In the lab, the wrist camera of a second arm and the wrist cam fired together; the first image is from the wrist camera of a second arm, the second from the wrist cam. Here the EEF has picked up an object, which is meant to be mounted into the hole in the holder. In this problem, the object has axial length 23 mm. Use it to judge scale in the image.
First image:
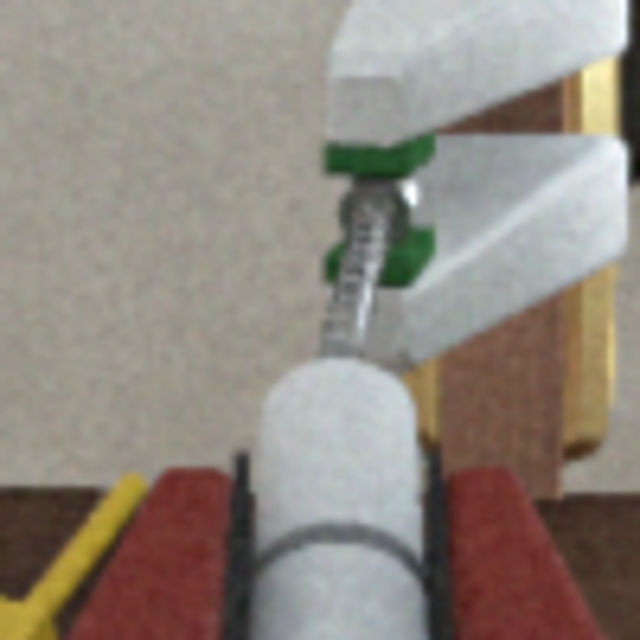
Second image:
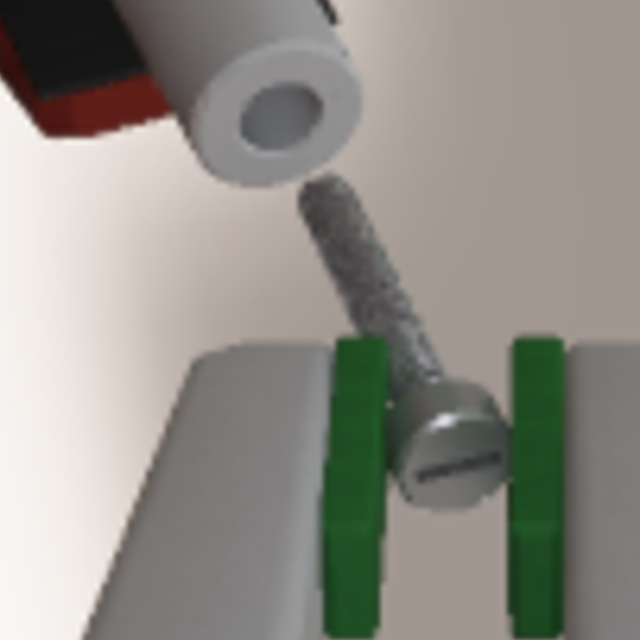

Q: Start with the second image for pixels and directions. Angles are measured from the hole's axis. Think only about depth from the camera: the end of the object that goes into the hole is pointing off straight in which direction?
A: Away from the camera
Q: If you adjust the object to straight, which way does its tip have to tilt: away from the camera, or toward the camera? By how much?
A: Toward the camera, 8 degrees
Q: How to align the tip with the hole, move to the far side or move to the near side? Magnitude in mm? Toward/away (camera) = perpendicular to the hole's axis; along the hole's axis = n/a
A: 0.0 mm
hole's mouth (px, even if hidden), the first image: x=338, y=418
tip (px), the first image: x=338, y=356
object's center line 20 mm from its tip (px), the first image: x=374, y=218
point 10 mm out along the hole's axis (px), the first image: x=338, y=326
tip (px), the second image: x=324, y=196
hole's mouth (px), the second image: x=280, y=119
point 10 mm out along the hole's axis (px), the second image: x=347, y=239
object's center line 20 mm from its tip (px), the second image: x=437, y=424
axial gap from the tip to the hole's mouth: 6.5 mm
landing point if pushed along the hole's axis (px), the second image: x=280, y=119
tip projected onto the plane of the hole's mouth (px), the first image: x=338, y=418
